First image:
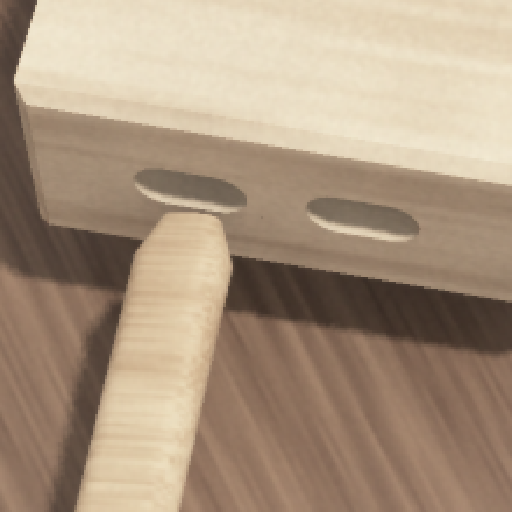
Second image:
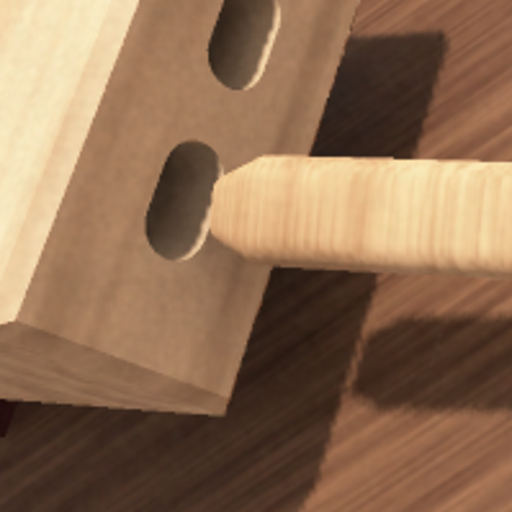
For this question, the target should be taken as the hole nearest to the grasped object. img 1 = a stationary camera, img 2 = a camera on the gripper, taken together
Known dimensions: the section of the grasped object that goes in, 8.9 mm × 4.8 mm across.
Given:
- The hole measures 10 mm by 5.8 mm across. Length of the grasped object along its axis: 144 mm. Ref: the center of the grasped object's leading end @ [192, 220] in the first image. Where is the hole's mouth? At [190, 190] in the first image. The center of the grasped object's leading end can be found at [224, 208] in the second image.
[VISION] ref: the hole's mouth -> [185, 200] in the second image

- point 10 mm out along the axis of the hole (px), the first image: [164, 289]

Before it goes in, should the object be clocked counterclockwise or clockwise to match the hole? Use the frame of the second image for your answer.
clockwise

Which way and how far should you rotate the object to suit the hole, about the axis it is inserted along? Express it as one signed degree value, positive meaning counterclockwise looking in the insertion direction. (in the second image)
-16°
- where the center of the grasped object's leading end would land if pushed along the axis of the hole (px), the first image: [196, 206]

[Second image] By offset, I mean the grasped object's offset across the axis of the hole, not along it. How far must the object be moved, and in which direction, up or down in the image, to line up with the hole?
0.7 mm up

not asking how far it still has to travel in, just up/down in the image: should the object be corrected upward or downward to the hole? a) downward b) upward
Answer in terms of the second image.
b

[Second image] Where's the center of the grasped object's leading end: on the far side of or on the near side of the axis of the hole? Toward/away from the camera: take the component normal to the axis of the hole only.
far side

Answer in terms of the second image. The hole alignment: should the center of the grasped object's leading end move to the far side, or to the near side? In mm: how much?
2.5 mm to the near side
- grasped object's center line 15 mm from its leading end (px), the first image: [156, 378]
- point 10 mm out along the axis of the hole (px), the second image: [279, 200]

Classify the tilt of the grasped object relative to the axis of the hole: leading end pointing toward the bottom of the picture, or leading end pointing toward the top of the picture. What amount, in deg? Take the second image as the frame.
2 degrees up

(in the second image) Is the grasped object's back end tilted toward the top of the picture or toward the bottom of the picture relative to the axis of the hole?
down
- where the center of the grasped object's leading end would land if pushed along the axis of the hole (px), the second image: [211, 208]

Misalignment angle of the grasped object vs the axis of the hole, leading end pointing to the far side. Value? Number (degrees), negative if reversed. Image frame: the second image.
-6

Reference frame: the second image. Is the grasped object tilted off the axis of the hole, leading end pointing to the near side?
yes
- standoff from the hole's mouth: 1.4 mm
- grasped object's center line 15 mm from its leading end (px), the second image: [381, 215]
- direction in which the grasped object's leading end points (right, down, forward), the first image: [0.16, -0.91, 0.38]

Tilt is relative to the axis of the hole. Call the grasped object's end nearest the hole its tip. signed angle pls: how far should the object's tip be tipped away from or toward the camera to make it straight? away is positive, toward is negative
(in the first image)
+6°

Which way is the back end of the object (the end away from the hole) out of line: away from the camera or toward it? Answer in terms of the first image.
Away from the camera
